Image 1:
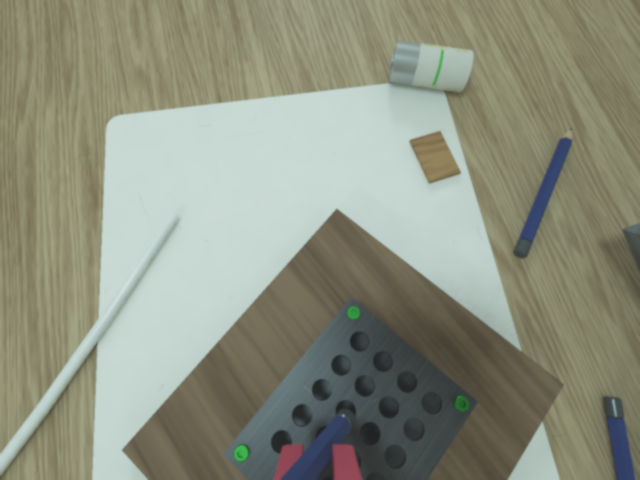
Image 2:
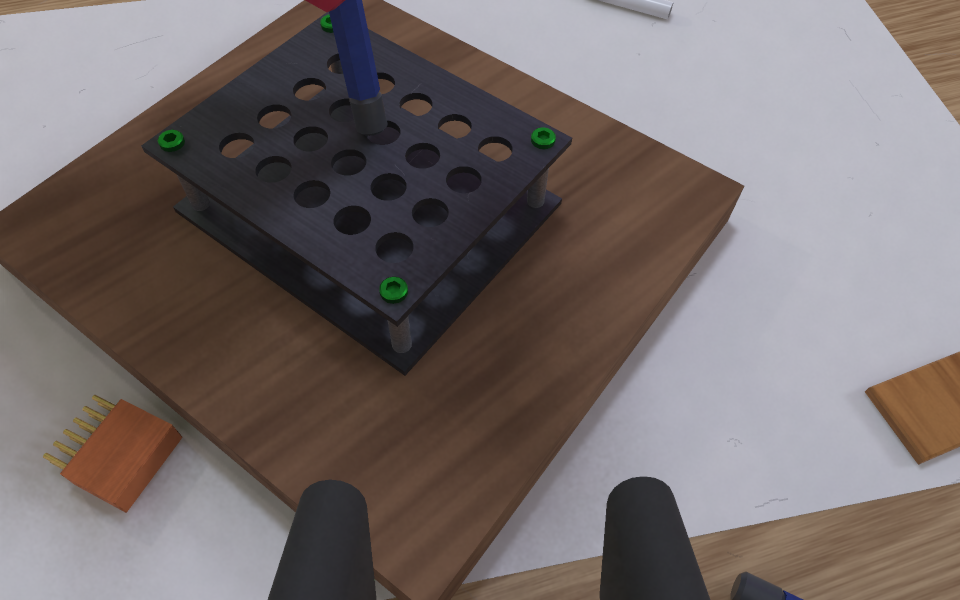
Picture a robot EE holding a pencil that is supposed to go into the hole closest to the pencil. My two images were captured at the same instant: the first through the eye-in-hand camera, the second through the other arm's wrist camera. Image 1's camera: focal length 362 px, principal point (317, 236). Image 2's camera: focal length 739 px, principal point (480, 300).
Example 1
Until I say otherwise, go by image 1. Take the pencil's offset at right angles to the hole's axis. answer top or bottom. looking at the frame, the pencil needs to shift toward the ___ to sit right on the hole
top
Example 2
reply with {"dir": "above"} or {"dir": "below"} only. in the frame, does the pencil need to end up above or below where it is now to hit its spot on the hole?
{"dir": "above"}
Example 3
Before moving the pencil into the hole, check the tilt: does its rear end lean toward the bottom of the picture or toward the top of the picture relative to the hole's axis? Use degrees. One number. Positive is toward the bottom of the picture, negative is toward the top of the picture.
6
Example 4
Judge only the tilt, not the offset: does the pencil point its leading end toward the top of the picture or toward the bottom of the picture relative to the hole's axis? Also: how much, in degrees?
Up, 6°
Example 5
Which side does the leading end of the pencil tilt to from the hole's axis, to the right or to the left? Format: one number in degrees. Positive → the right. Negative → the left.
17
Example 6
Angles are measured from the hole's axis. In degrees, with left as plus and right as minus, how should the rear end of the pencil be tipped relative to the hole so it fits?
-17°
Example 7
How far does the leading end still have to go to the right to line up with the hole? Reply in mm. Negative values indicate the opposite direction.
-0.1
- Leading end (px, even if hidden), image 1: (346, 418)
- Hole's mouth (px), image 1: (345, 411)
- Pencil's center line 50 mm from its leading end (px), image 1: (308, 466)
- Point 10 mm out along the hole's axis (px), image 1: (347, 415)
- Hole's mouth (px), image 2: (383, 132)
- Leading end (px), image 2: (372, 129)
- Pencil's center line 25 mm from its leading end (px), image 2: (351, 34)
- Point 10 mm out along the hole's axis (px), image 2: (379, 103)
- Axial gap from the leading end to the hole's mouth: 1.1 mm
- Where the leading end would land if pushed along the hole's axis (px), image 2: (373, 133)
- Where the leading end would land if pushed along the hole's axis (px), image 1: (346, 418)
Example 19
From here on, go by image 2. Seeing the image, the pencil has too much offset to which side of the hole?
The left
